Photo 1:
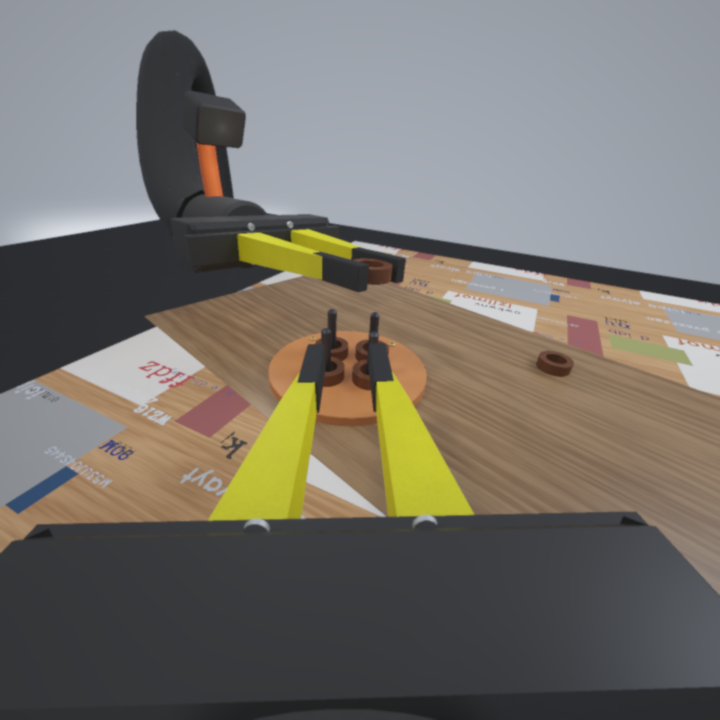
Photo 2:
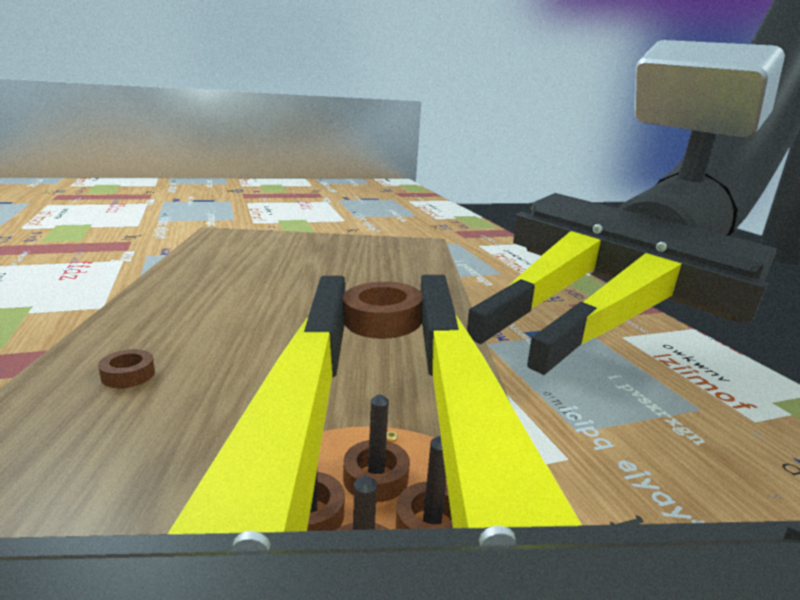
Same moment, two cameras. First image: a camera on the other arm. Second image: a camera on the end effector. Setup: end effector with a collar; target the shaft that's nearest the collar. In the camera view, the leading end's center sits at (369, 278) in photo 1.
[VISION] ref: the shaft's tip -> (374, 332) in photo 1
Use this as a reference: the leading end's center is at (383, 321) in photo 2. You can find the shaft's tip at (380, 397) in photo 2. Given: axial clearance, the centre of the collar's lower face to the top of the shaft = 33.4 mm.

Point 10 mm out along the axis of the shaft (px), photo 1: (375, 318)
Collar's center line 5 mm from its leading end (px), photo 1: (370, 270)
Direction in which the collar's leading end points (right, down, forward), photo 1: [-0.08, 0.88, 0.47]
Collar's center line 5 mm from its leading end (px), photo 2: (383, 307)
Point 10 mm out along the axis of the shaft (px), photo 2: (381, 373)
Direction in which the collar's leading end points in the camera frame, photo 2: [0.00, 0.92, 0.40]
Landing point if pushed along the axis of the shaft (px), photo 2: (378, 408)
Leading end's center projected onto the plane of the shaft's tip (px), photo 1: (366, 328)
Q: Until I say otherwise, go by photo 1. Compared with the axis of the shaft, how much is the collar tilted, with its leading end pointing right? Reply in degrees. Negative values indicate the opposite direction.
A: -1
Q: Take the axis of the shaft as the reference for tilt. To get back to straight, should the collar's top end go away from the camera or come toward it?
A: Toward
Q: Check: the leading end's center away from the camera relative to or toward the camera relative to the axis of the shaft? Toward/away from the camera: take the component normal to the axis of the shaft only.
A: Away
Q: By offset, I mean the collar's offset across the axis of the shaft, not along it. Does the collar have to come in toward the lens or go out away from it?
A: in
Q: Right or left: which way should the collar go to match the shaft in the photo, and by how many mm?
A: Right, 5 mm
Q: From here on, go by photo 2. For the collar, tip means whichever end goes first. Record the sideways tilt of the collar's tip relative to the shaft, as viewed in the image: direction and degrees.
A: Right, 3°
